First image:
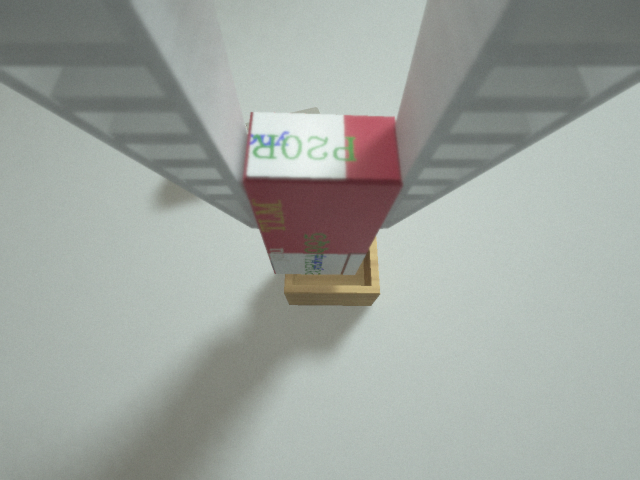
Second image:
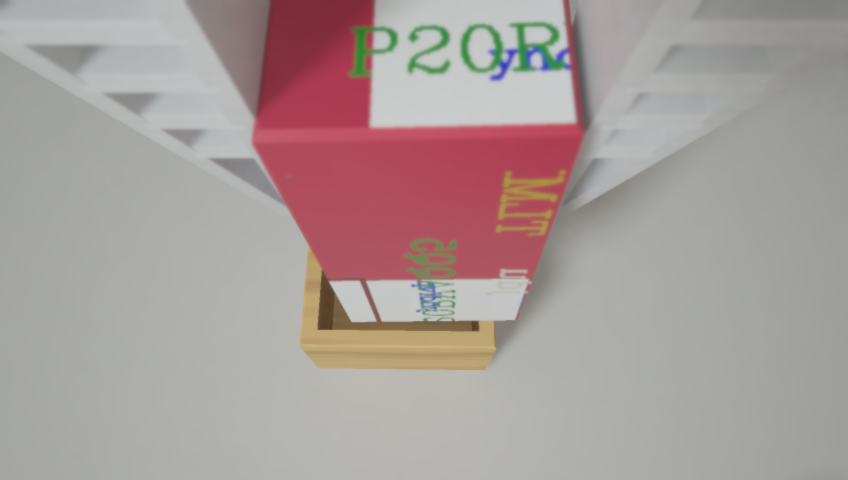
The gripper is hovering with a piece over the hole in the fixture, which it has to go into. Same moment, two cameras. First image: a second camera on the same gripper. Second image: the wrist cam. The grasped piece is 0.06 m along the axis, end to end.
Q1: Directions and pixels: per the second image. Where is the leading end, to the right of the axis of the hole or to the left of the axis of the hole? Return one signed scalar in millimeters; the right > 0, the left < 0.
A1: 6.4

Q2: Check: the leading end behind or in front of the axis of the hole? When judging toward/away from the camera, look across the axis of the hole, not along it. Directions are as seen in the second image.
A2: In front

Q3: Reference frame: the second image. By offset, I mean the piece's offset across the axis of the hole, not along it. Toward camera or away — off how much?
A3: 1.4 mm toward the camera.

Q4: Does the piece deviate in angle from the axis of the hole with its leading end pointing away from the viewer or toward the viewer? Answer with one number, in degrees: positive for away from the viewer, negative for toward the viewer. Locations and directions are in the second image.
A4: -1

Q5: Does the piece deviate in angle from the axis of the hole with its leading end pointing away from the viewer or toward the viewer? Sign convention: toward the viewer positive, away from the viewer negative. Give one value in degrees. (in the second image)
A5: 1

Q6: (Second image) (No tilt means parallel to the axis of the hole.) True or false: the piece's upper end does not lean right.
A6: true

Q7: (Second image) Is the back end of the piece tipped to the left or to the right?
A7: left
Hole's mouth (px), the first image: x=331, y=263
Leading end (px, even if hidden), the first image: x=315, y=253
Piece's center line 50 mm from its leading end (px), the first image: x=321, y=175
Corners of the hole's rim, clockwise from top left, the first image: x=294, y=242, x=369, y=243, x=371, y=285, x=292, y=285
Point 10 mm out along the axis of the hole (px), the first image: x=332, y=254
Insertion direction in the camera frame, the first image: [0.00, 0.40, 0.92]
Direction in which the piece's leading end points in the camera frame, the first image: [-0.04, 0.38, 0.92]
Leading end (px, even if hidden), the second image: x=434, y=278
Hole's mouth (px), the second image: x=399, y=285
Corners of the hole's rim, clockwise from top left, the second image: x=323, y=241, x=477, y=243, x=479, y=331, x=317, y=329
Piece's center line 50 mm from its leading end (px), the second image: x=421, y=120
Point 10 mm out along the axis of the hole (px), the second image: x=397, y=268
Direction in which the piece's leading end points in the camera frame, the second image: [0.04, 0.39, 0.92]
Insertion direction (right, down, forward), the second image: [0.00, 0.37, 0.93]
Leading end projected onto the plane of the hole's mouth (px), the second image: x=433, y=290
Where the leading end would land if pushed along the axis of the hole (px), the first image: x=315, y=260

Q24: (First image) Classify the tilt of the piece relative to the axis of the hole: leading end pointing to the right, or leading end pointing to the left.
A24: Left

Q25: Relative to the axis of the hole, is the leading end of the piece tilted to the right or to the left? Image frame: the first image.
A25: Left
